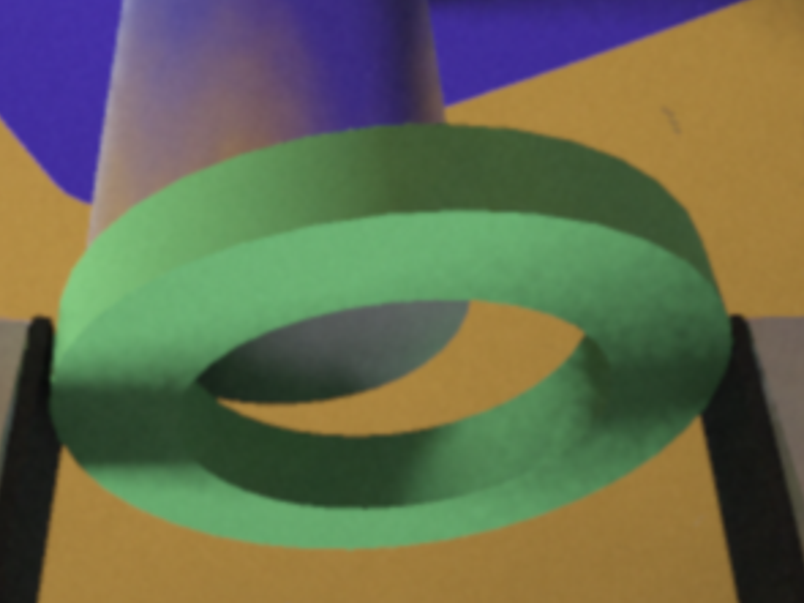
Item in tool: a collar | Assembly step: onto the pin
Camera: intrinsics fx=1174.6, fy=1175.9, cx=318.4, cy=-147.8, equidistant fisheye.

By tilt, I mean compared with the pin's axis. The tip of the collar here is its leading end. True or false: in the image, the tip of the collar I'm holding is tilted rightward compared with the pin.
False

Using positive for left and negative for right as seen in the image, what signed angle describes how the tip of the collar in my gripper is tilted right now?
2°

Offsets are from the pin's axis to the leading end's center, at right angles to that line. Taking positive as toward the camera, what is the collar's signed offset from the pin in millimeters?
-2.4 mm

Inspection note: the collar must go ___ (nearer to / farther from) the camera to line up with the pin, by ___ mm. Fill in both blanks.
Nearer to, 2.4 mm

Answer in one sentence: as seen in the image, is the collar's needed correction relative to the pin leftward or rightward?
Its needed correction is leftward.
